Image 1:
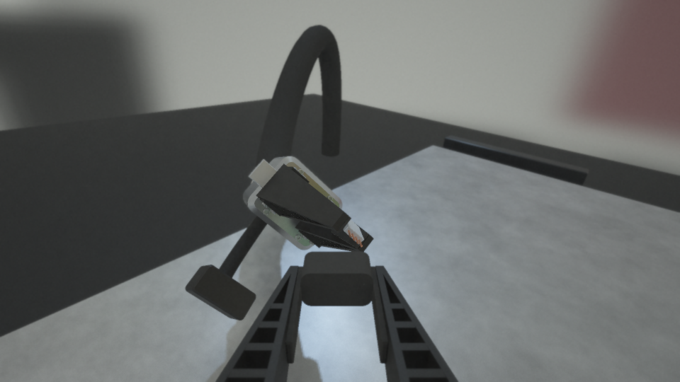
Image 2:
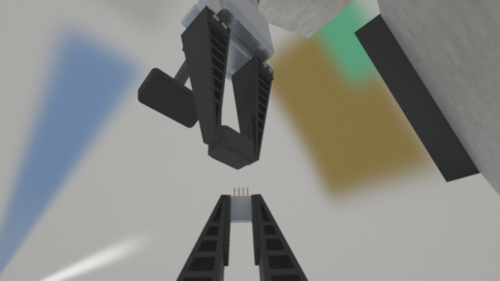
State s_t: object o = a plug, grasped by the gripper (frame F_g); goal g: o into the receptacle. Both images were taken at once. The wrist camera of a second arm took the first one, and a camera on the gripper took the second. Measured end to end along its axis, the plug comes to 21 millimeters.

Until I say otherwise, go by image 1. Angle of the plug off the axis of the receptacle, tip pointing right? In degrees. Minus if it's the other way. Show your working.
Tip at [356, 241]
20 mm back along its center line: [349, 223]
If it were straight, that would be at [354, 220]
The difference has a component of 4.8 px left
At about 1.89 px/mm, that's 4.8 / 1.89 = 2.5 mm
Its rear end leans asin(2.5 / 20) = 7° that way, so its tip points right
Answer: 7

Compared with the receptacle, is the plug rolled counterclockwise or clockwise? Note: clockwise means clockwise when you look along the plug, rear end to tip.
clockwise

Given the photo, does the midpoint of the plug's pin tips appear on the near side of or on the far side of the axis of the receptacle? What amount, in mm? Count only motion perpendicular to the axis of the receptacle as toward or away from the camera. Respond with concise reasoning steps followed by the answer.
Image 1: tip at [356, 241], receptacle at [347, 264]
Image 2: tip at [241, 188], receptacle at [236, 162]
Let g be the gap along the axis, d the offset away from image 1's camera, and s the offset to the right in image 1
s ≈ 4.6 mm
In image 1 it looks 10.2 mm out along the axis: 0.61 g - 0.79 d + 0.02 s = 10.2
In image 2 it looks 1.9 mm across the axis (right is positive): 0.77 d + 0.63 s = 1.9
Solving: g = 14.9 mm, d = -1.3 mm
Answer: near side, 1.3 mm

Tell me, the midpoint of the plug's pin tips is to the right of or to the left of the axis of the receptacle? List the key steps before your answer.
Tip at [356, 241], receptacle at [347, 264]
Gap along the axis ≈ 14.8 mm
Pushed straight in, it lands at [358, 261]
Its miss has a component of 10.7 px right
Scale that way ≈ 2.34 px/mm
Offset = 10.7 / 2.34 = 4.6 mm
Answer: right
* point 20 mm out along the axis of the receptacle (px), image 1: [346, 238]
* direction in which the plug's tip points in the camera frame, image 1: [0.12, 0.35, -0.93]
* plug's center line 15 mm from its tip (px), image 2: [241, 211]
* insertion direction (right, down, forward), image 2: [-0.06, -0.80, 0.59]
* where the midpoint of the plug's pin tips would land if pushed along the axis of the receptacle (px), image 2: [240, 166]

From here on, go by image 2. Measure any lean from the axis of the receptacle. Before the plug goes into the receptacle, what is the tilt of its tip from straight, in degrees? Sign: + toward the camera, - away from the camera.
-8°

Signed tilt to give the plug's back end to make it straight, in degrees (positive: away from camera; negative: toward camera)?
+8°
